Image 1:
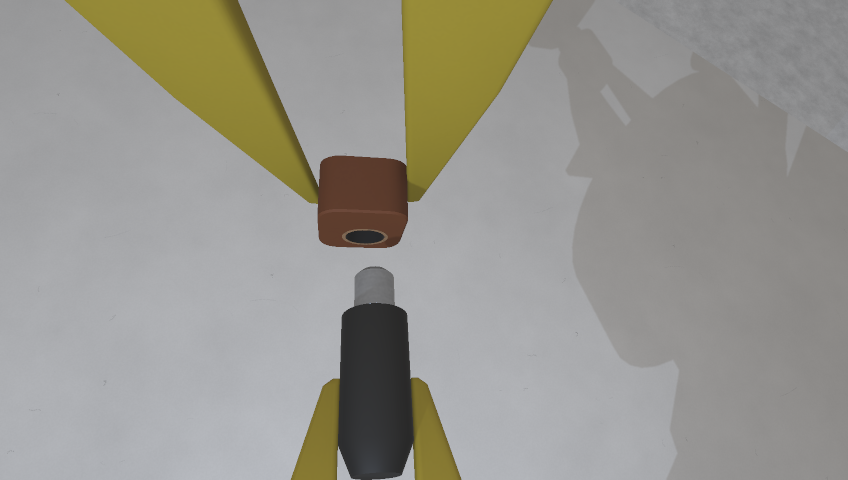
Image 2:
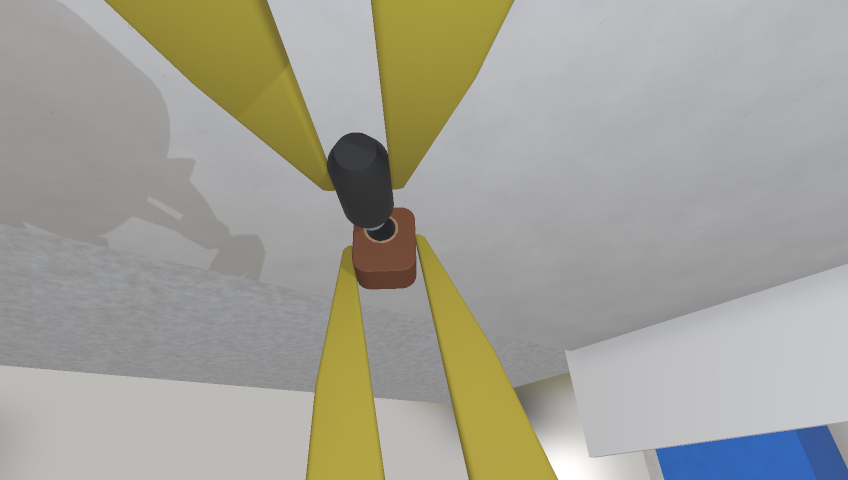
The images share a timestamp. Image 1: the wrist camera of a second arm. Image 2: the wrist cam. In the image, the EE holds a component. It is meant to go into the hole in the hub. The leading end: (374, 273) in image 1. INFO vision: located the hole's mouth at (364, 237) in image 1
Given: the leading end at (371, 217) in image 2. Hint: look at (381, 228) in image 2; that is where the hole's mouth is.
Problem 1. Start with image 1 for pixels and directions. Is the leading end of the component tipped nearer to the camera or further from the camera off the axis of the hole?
further
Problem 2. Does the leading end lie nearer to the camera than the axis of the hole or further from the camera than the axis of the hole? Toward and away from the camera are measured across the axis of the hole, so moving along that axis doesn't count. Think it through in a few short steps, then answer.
Image 1: leading end at (374, 273), hole at (364, 237)
Image 2: leading end at (371, 217), hole at (381, 228)
Let g be the gap along the axis, d the offset away from image 1's camera, and s the offset to the right in image 1
s ≈ 2.9 mm
In image 1 it looks 10.5 mm out along the axis: 0.94 g + 0.35 d = 10.5
In image 2 it looks 4.5 mm out along the axis: 0.54 g + 0.84 d + 0.04 s = 4.5
Solving: g = 12.1 mm, d = -2.6 mm
Final answer: nearer
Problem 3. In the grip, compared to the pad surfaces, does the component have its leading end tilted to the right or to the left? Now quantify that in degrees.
0°
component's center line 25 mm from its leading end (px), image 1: (375, 356)
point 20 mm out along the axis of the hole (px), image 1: (364, 301)
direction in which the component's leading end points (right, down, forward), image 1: [-0.06, -0.83, 0.55]
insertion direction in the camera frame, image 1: [-0.03, -0.94, 0.35]
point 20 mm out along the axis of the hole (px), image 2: (377, 199)
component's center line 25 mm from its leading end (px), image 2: (365, 192)
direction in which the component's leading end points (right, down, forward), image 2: [-0.01, 0.31, 0.95]
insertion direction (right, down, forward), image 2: [0.00, 0.52, 0.85]
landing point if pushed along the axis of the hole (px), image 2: (374, 234)
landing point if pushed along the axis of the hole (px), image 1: (374, 234)
